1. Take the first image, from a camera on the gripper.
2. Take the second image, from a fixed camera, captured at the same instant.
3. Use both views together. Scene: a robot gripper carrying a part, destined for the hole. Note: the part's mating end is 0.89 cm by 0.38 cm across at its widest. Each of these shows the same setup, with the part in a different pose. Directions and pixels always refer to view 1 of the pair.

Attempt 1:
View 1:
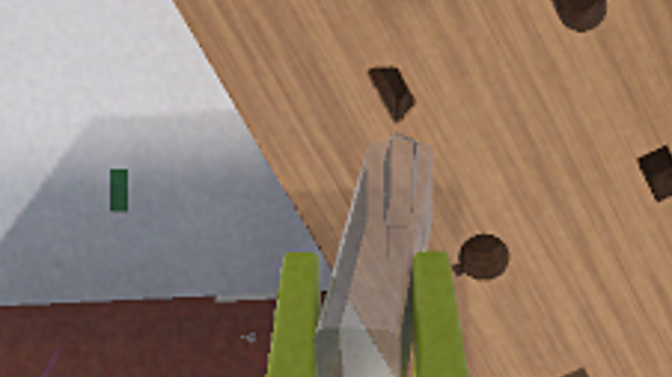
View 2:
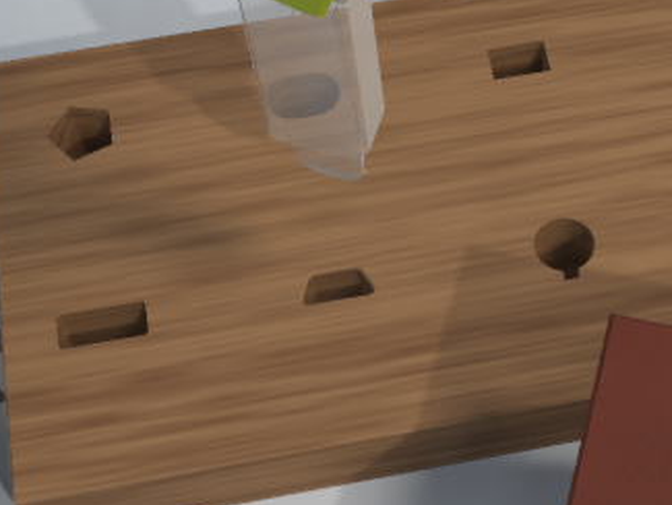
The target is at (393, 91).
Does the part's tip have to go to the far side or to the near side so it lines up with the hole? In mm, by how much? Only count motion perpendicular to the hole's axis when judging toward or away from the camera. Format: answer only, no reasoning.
1 mm to the near side

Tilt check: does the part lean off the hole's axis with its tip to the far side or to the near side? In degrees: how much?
1 degree to the near side

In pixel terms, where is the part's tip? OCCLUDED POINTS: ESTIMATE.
(406, 154)

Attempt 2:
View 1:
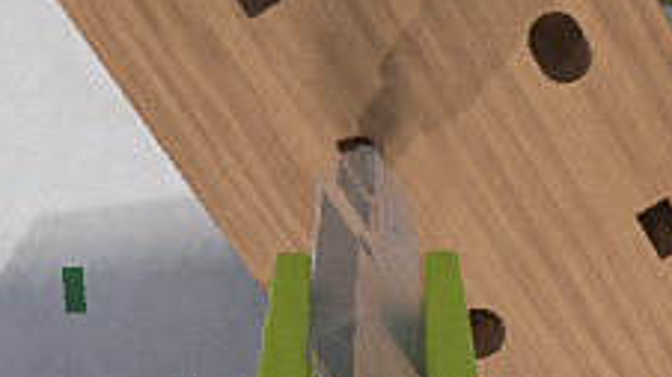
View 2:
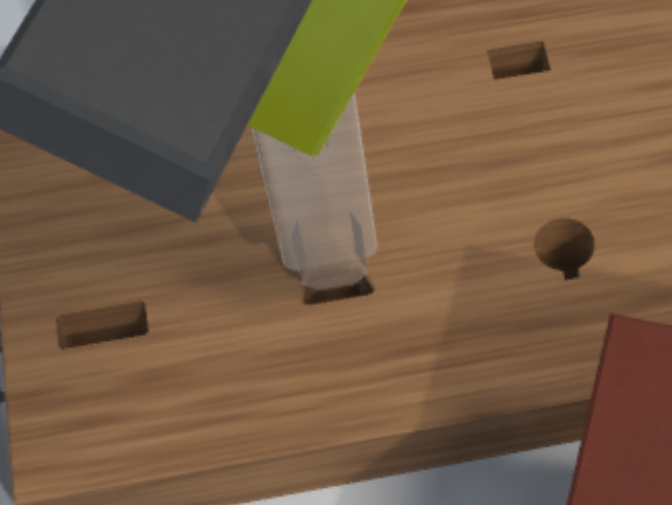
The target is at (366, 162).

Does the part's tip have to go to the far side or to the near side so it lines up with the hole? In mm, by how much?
0 mm

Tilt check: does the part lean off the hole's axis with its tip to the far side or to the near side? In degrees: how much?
0 degrees

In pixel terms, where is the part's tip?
(365, 166)

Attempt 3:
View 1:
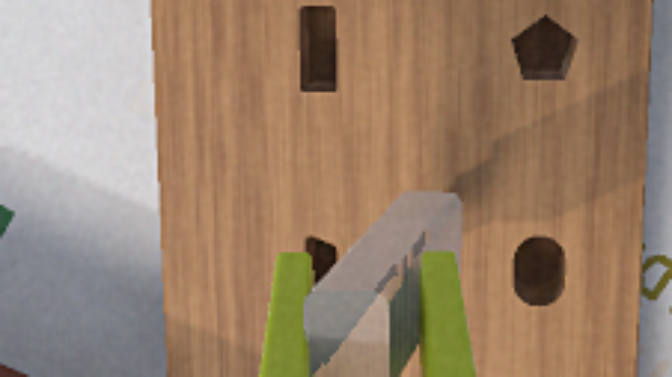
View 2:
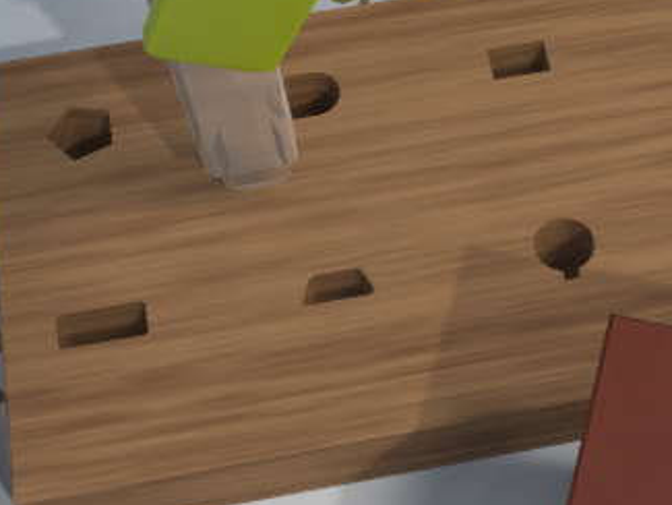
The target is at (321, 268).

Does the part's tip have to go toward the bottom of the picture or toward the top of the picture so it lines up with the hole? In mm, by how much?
8 mm down

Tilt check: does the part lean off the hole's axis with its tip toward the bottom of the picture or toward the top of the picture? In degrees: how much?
1 degree down

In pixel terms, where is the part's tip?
(441, 219)

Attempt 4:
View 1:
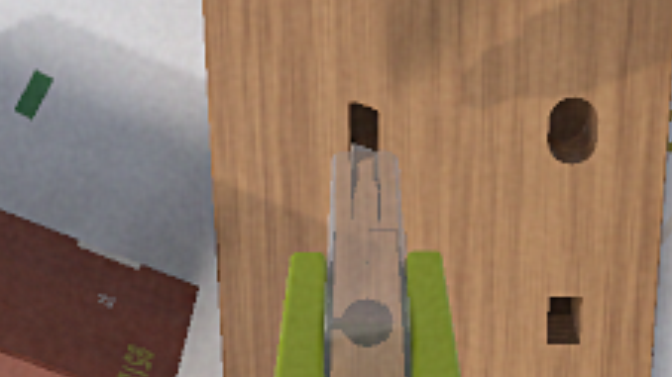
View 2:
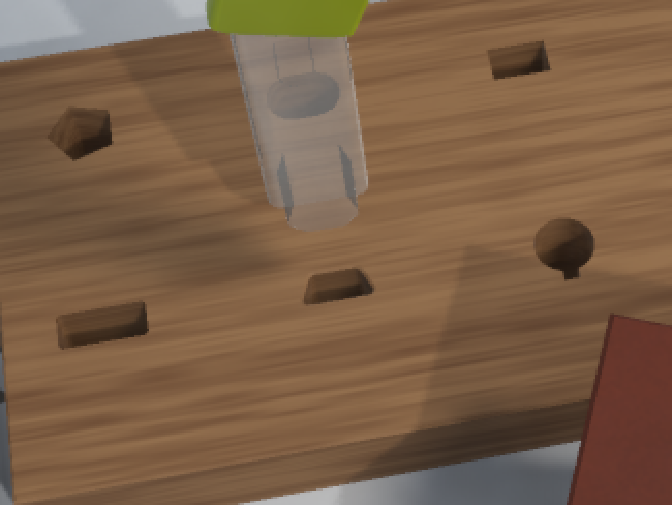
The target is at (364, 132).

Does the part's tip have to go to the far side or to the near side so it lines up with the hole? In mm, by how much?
0 mm

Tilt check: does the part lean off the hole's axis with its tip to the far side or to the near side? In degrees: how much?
0 degrees

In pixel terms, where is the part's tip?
(365, 166)

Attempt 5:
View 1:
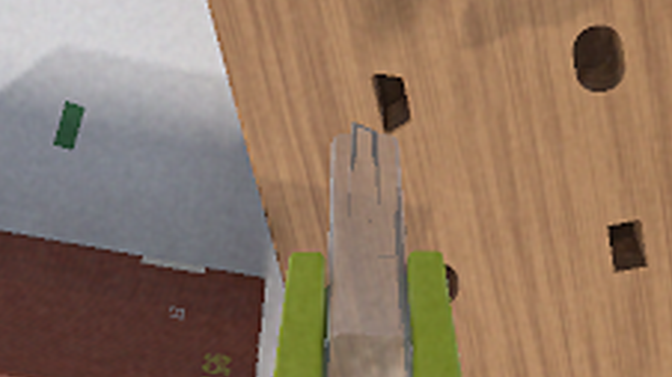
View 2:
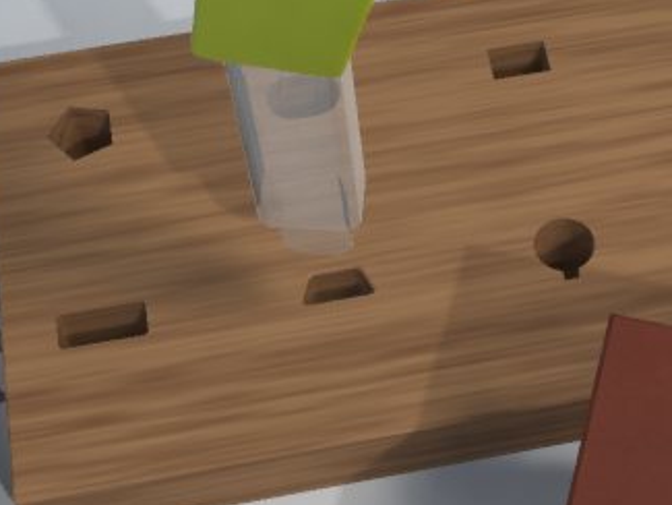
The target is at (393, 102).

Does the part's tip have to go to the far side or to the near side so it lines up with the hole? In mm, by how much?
0 mm

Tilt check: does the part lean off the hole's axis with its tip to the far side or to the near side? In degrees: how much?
1 degree to the near side

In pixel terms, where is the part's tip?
(364, 143)

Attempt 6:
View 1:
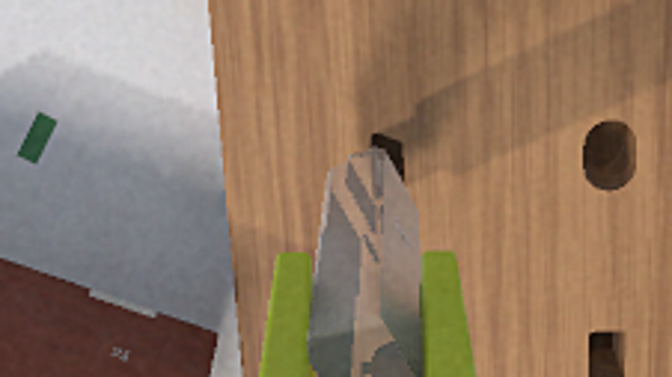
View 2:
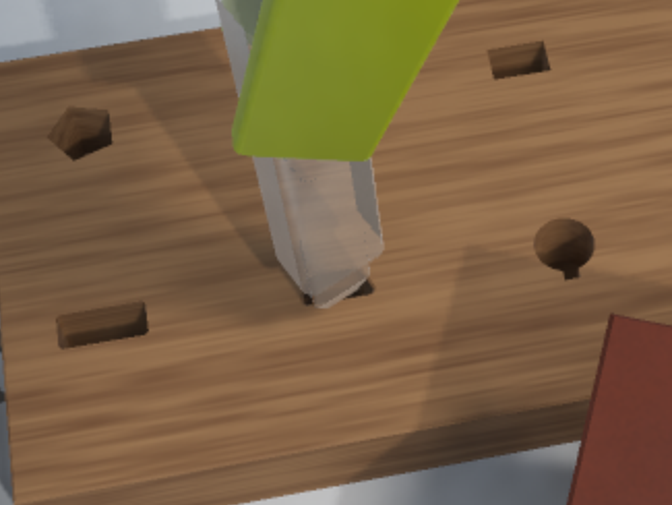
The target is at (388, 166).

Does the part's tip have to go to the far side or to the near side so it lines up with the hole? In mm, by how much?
0 mm

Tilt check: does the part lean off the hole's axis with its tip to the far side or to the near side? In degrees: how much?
0 degrees

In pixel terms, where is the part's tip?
(374, 169)
